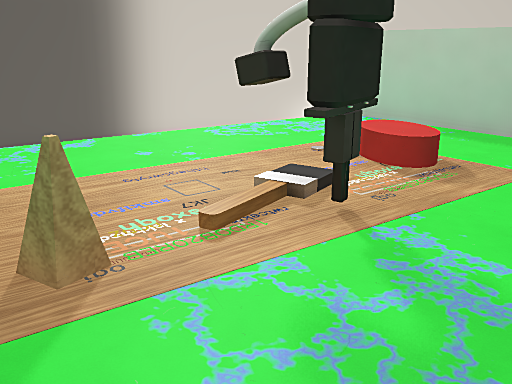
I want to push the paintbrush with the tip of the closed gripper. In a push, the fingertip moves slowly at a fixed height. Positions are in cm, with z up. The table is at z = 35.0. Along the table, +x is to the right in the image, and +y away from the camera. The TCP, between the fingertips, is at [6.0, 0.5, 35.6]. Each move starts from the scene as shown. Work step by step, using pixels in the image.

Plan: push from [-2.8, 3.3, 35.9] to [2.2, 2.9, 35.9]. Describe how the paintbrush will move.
Center of mass: [279, 187]
Path: [235, 187] to [291, 188]
Looking along the push, its line passes 1.3 cm right of the center of mass.
Pushing on the right turns it counterclockwise.
Answer: It slides, and turns counterclockwise by about 20° (seen from above).

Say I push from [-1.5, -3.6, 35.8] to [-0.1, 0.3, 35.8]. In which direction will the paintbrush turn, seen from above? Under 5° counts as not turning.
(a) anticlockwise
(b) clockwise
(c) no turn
Center of mass: [279, 187]
Path: [249, 212] to [266, 197]
Looking along the push, its line passes 0.1 cm right of the center of mass.
That leaves almost no lever to turn it.
Answer: c

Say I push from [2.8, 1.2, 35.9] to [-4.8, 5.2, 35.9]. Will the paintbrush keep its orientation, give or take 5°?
Center of mass: [279, 187]
Path: [300, 194] to [214, 181]
Looking along the push, its line passes 1.9 cm left of the center of mass.
Pushing on the left turns it clockwise.
Answer: No.

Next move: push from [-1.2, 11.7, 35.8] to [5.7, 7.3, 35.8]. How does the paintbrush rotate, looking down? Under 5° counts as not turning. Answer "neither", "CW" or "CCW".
Center of mass: [279, 187]
Path: [253, 166] to [325, 177]
Looking along the push, its line passes 5.0 cm left of the center of mass.
Pushing on the left turns it clockwise.
Answer: CW

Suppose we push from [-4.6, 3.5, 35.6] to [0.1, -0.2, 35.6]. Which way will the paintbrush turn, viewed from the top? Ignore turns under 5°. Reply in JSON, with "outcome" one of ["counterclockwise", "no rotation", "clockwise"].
Center of mass: [279, 187]
Path: [215, 189] to [269, 202]
Looking along the push, its line passes 4.2 cm right of the center of mass.
Pushing on the right turns it counterclockwise.
Answer: {"outcome": "counterclockwise"}

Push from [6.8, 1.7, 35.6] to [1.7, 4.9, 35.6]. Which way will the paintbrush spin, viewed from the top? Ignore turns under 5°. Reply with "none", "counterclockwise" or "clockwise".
Center of mass: [279, 187]
Path: [346, 195] to [284, 185]
Looking along the push, its line passes 0.9 cm right of the center of mass.
Pushing on the right turns it counterclockwise.
Answer: counterclockwise
